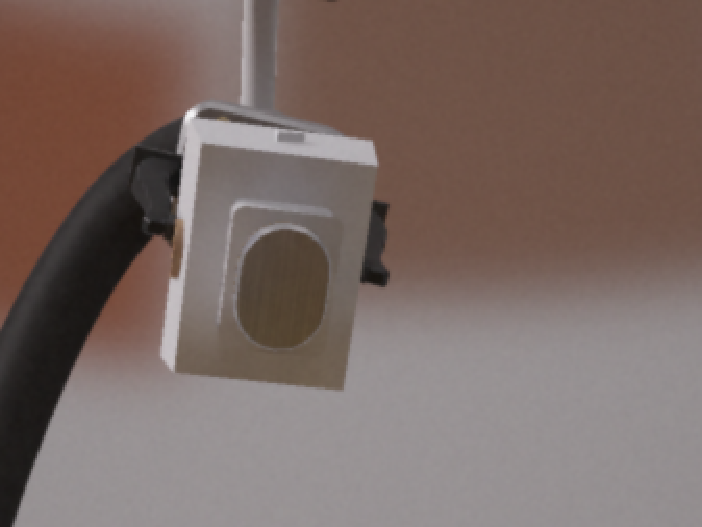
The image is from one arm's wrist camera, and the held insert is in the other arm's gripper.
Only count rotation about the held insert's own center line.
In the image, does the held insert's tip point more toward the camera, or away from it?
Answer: toward
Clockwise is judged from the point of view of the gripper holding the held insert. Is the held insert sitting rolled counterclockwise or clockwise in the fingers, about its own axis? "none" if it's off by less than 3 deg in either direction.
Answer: clockwise
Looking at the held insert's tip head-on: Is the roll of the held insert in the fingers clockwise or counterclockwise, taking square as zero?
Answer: counterclockwise
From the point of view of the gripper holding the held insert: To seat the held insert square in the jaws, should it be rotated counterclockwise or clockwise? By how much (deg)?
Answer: counterclockwise, 6 deg
